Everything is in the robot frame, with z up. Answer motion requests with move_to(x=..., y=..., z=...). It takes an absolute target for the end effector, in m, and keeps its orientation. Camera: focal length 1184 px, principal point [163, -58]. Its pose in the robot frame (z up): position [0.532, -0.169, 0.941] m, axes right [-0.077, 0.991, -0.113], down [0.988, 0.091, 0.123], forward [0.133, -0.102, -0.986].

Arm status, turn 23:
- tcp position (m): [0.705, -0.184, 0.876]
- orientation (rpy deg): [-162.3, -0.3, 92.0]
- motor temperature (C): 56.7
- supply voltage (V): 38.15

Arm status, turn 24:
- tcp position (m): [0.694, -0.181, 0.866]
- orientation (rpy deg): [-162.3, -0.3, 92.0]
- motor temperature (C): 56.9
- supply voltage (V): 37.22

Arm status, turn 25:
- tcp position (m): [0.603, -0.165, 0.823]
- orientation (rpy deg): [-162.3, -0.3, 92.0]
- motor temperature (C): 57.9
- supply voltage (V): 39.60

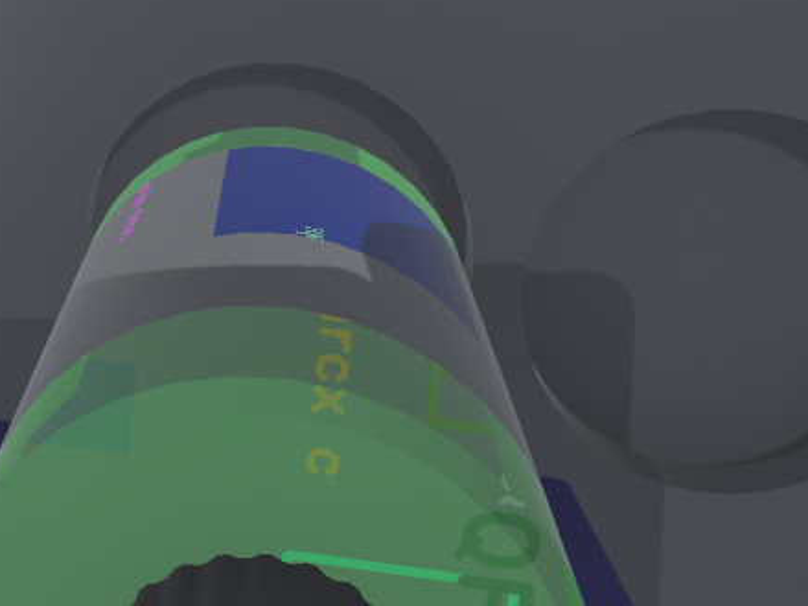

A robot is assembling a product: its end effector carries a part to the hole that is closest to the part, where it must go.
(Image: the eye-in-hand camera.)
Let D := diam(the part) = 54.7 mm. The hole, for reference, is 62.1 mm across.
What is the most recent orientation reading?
[-162.3, -0.3, 92.0]

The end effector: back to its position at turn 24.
move_to(x=0.694, y=-0.181, z=0.866)

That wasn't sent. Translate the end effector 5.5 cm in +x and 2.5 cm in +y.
move_to(x=0.658, y=-0.140, z=0.823)
